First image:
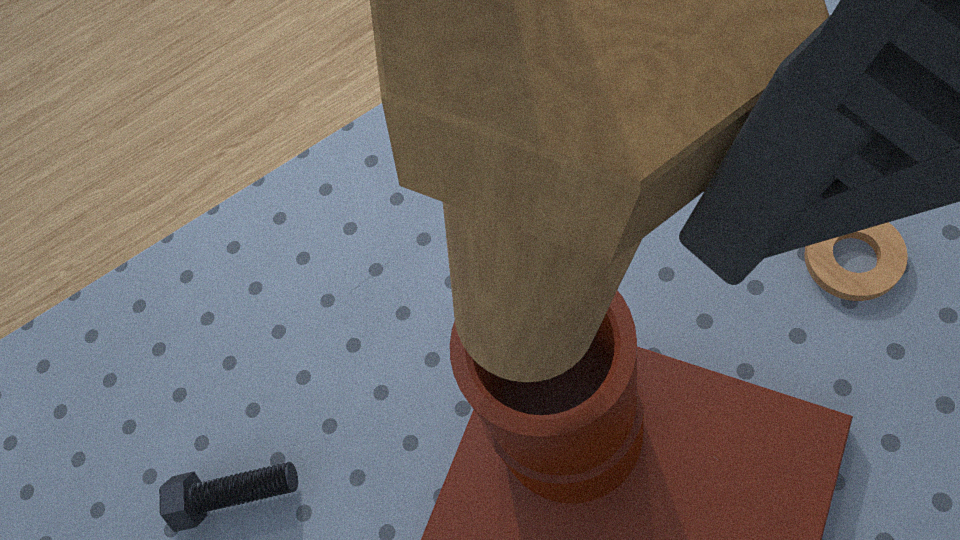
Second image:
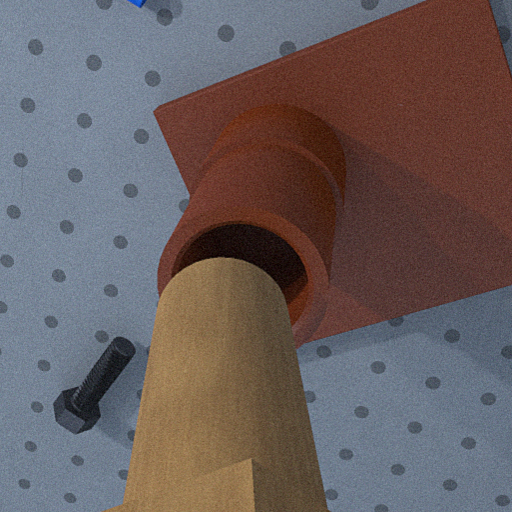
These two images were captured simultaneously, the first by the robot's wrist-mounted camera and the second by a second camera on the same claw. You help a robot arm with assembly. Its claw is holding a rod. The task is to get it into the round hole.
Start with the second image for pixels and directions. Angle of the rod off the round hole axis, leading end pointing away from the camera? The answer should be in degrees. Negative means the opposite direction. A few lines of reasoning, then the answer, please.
If it were straight, the rod would be seen about 30° from end-on
It's seen about 24° from end-on
Its back end leans 30 - 24 = 6° nearer to the camera, so its leading end points further from the camera
Answer: 6
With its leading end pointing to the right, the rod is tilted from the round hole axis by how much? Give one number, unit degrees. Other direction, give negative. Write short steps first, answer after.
Leading end at (222, 320)
50 mm back along its center line: (223, 451)
If it were straight, that would be at (172, 470)
The difference has a component of 43.0 px to the right
At about 6.41 px/mm, that's 43.0 / 6.41 = 6.7 mm
Its back end leans asin(6.7 / 50) = 8° that way, so its leading end points to the left
Answer: -8
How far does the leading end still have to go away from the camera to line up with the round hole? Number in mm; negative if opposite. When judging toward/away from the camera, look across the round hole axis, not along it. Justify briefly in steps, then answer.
The second image: leading end at (222, 320), round hole at (241, 287)
The first image: leading end at (526, 311), round hole at (541, 342)
Let g be the gap along the axis, d the offset away from the second image's camera, and s the offset to the right in the second image
s ≈ -1.9 mm
In the second image it looks 7.7 mm out along the axis: 0.46 g + 0.89 d + 0.01 s = 7.7
In the first image it looks -1.0 mm across the axis (right is positive): -0.97 d + 0.24 s = -1.0
Solving: g = 15.7 mm, d = 0.6 mm
Answer: -0.6
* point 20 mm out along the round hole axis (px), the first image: (530, 310)
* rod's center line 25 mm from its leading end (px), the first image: (533, 267)
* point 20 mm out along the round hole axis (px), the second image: (228, 330)
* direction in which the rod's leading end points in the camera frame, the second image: [0.01, -0.32, 0.95]
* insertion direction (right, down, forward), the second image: [0.17, -0.39, 0.91]
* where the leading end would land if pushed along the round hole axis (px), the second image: (233, 287)
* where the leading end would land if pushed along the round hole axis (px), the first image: (534, 336)
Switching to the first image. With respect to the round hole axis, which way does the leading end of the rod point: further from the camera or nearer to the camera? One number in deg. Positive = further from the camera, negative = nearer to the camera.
6
